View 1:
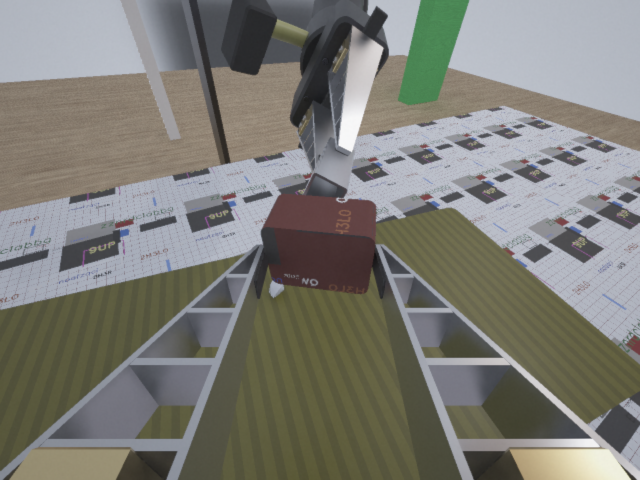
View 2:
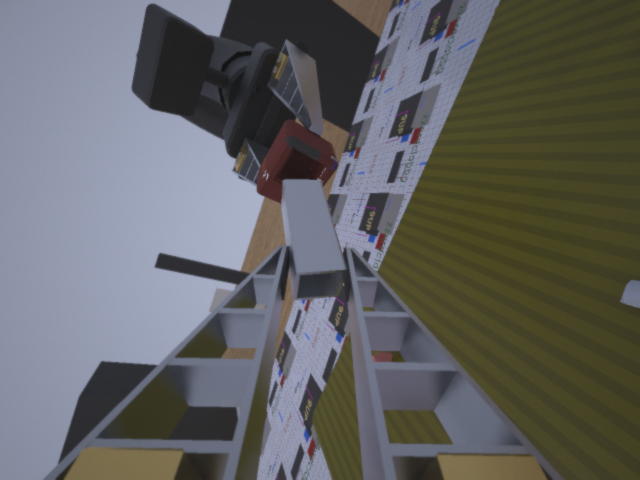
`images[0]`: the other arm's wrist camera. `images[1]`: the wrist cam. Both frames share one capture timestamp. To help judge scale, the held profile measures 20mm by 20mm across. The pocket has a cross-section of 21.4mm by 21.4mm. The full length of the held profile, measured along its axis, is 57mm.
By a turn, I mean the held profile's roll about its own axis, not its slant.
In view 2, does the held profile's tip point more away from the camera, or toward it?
Away

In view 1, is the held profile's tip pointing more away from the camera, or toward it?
Toward

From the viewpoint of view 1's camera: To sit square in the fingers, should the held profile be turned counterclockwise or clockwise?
Clockwise
